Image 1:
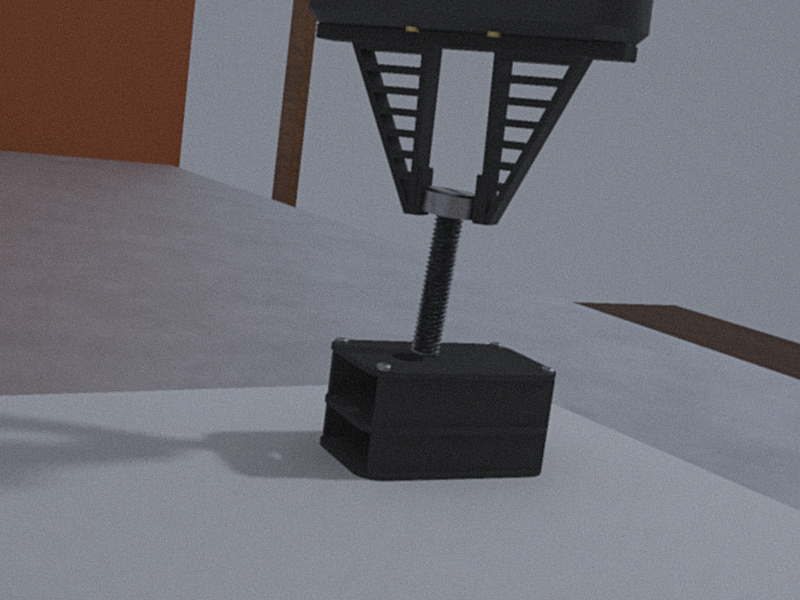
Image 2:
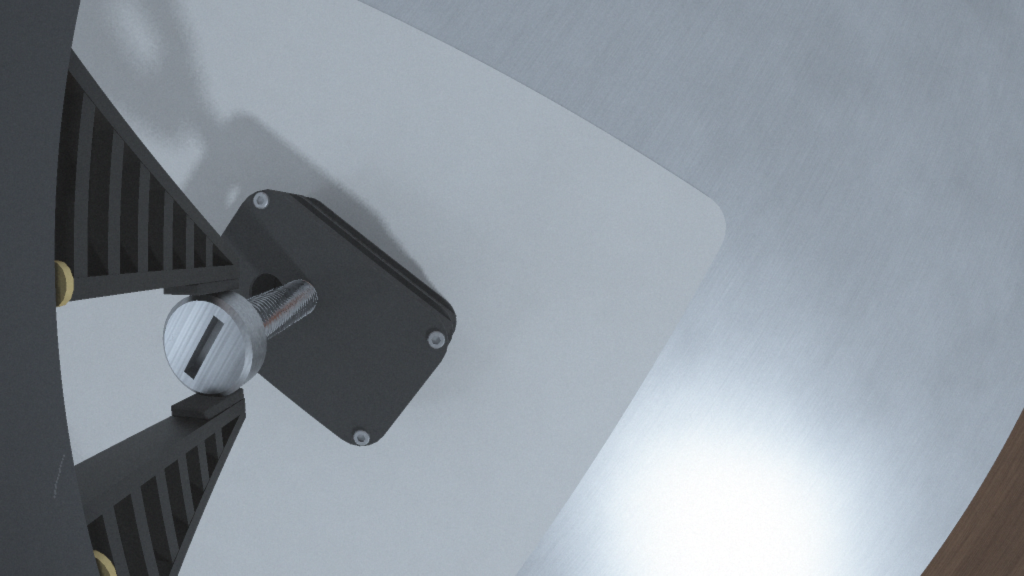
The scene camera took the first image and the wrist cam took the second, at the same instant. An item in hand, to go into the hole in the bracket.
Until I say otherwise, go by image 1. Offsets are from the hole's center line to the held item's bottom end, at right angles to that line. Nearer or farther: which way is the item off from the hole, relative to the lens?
Farther

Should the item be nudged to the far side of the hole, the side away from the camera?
No

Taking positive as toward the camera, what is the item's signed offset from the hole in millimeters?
-10.8 mm

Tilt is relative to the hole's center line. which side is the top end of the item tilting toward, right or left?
right

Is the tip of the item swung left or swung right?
It's swung left.

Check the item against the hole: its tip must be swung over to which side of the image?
Right

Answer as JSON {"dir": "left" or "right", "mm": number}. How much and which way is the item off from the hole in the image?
{"dir": "right", "mm": 6.4}

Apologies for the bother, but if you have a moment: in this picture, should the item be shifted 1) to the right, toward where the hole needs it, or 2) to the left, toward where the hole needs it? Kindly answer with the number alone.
2

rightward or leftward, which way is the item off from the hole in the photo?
rightward
